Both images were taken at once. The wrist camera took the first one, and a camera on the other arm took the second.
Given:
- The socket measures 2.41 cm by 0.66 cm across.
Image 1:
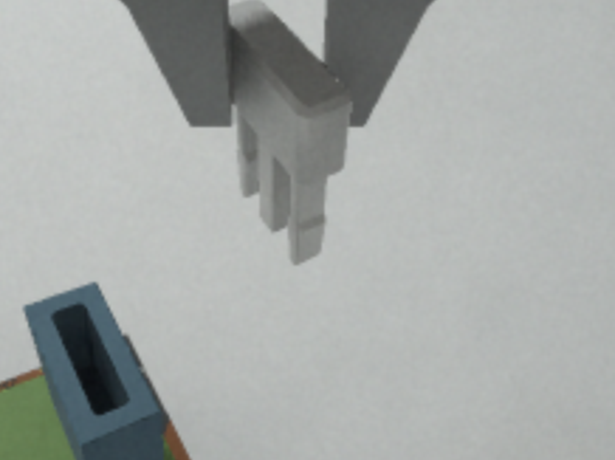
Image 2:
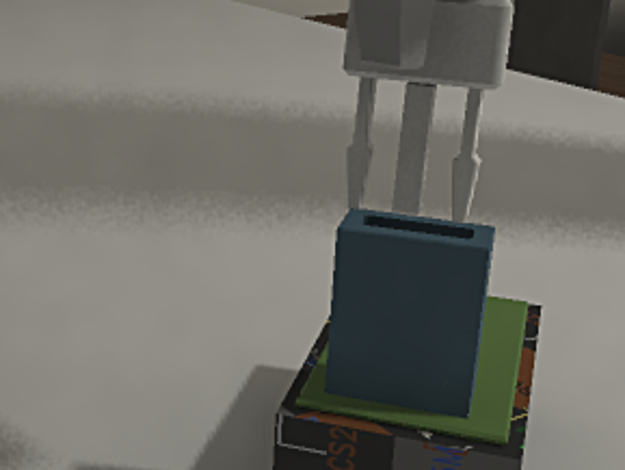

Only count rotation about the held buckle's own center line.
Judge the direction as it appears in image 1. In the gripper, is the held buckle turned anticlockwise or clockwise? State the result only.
anticlockwise
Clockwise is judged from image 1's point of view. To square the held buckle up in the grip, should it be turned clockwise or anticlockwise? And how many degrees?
30° clockwise
